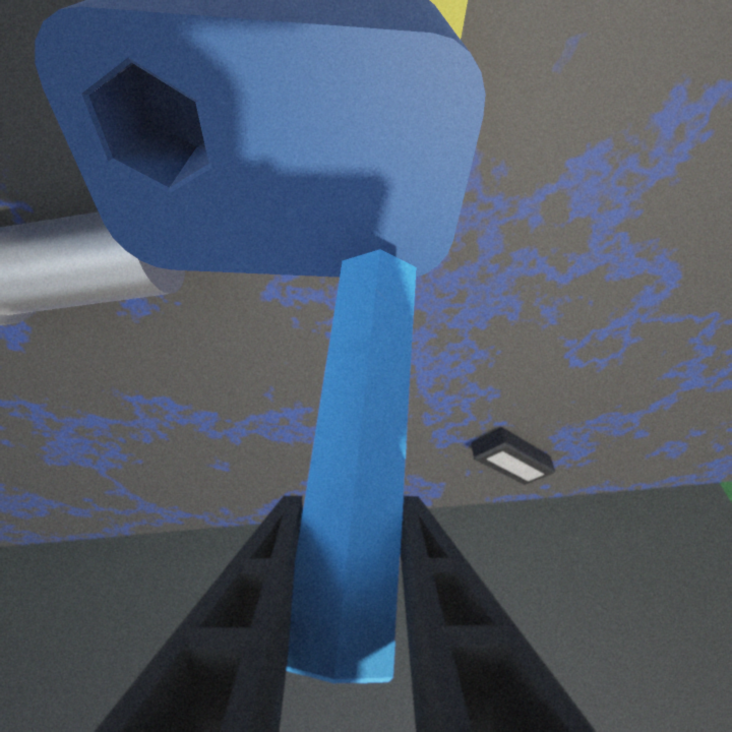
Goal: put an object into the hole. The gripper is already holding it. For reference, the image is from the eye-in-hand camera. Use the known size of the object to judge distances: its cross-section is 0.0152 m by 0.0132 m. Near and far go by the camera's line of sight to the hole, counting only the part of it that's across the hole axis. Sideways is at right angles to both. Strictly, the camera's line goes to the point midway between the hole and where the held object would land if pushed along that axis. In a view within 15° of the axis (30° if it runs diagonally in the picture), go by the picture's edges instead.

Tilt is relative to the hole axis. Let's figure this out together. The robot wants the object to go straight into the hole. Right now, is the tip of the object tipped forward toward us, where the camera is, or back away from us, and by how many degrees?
Forward toward us, 17 degrees.
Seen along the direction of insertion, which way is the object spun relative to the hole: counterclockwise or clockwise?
It's spun counterclockwise.
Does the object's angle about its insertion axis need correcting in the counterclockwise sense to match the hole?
No.
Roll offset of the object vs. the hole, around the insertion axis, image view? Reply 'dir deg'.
ccw 2
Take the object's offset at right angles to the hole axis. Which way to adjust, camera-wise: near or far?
Near.
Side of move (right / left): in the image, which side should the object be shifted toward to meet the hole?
Left
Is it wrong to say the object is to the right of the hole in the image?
No
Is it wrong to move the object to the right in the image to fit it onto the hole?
Yes
